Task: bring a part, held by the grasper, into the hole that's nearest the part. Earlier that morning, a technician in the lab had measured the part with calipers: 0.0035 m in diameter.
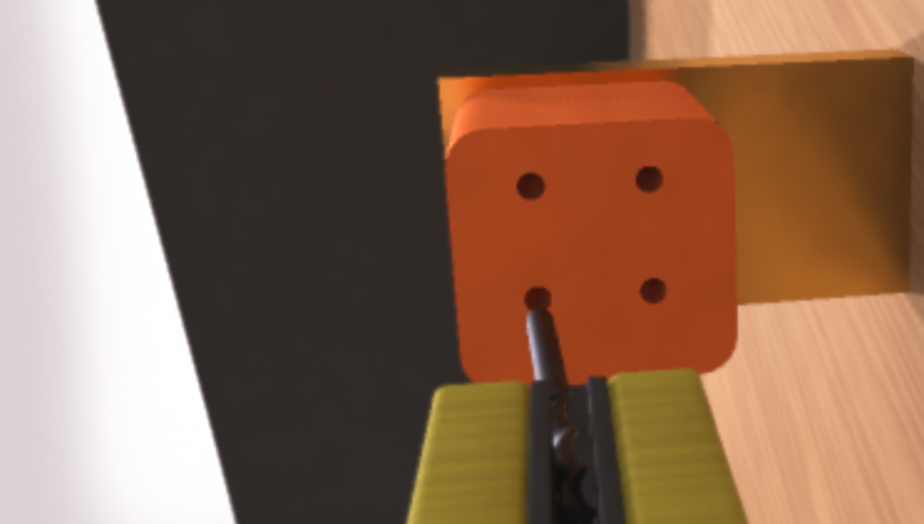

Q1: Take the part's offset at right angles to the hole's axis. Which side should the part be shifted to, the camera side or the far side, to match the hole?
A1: The far side, 1.3 mm.
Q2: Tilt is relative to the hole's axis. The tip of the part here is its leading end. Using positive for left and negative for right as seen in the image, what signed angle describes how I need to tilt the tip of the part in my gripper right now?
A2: -2°
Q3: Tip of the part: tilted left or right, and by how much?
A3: Left by 2°
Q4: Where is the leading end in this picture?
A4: (539, 320)
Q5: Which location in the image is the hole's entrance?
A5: (538, 299)
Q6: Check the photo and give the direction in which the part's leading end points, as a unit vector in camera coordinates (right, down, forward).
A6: [-0.19, -0.25, 0.95]
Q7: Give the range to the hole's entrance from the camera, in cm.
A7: 17.2 cm
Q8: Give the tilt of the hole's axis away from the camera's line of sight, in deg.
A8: 18
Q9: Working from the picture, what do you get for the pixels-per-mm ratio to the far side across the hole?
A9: 6.8
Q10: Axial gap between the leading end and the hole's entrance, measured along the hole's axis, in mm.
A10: 12.3 mm
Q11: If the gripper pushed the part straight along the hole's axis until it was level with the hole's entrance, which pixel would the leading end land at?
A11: (537, 290)
